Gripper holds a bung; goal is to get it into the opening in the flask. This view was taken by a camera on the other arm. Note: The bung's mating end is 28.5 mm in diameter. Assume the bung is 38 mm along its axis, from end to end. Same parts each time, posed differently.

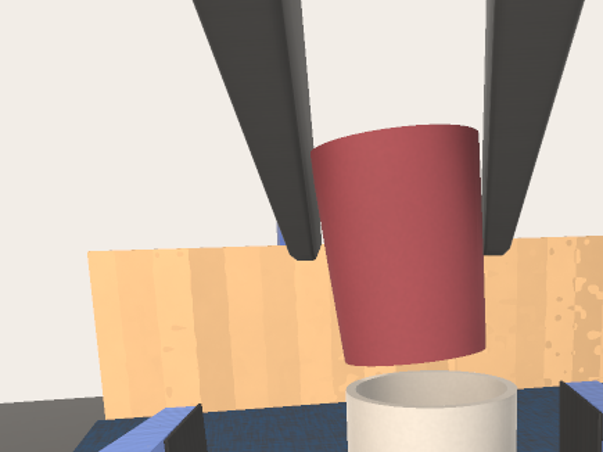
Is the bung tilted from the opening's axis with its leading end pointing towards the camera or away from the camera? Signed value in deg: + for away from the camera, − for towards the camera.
-3

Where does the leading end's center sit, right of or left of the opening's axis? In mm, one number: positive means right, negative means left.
-2.9

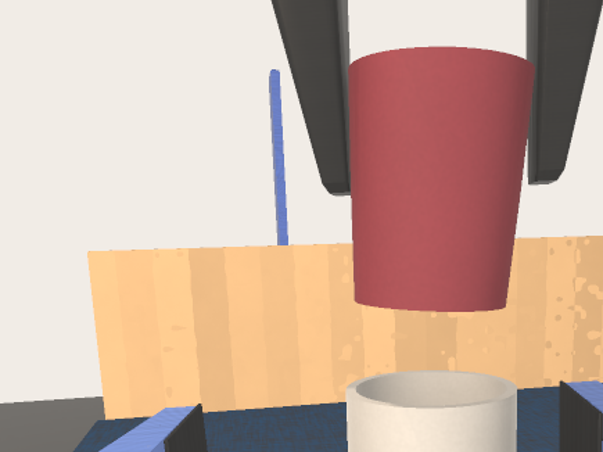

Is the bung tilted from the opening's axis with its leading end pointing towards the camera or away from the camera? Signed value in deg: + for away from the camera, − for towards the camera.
0

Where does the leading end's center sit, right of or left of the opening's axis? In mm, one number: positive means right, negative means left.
-0.1

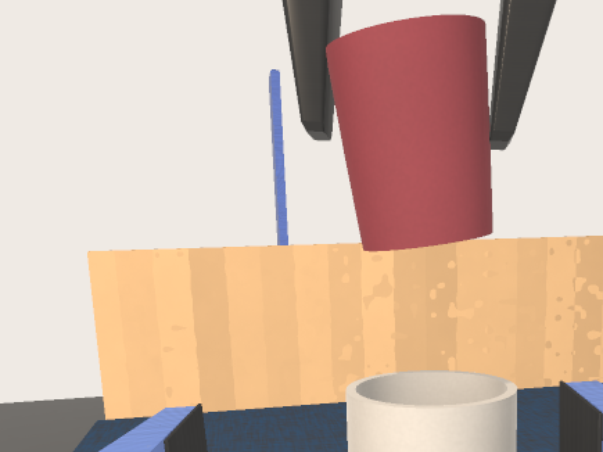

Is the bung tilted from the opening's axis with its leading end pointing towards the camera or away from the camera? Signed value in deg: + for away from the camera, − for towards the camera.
+4

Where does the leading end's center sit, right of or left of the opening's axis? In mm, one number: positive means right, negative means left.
-0.4

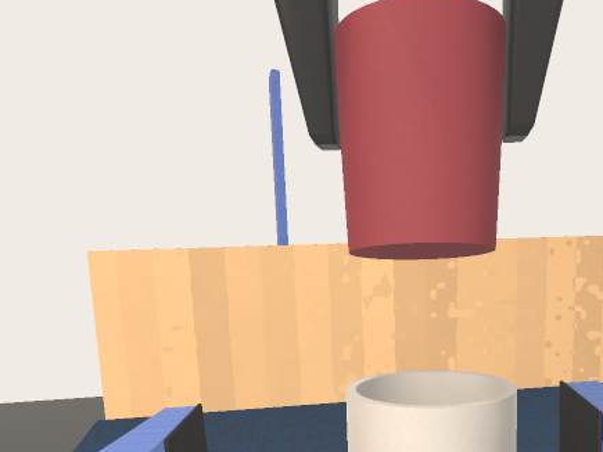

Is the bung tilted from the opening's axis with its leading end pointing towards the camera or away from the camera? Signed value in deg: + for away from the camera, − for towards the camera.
-8

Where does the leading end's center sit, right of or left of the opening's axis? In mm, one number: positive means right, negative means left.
-1.4

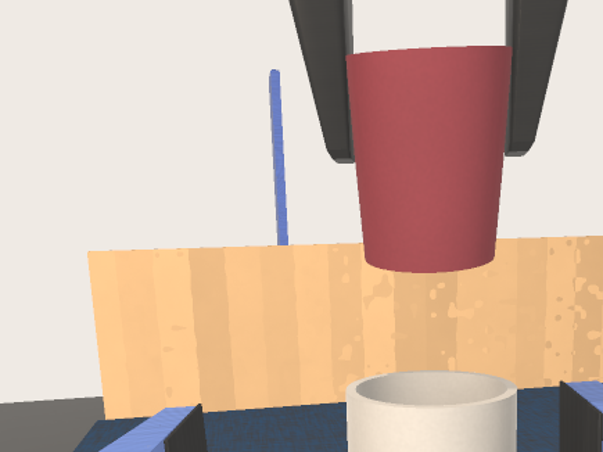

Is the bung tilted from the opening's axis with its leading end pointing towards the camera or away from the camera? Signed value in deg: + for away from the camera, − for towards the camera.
+12

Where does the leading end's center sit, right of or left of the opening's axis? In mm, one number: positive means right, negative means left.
0.0
